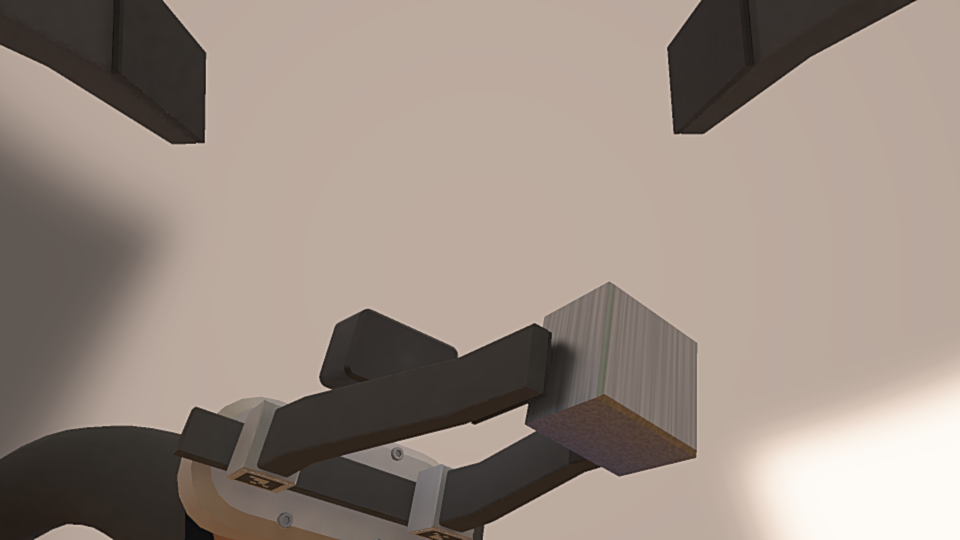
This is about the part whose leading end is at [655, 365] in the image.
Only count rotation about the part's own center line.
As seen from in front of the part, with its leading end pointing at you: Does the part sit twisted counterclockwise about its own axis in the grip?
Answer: No
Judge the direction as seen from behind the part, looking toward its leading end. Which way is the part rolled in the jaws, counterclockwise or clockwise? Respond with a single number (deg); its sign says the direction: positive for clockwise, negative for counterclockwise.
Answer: -6
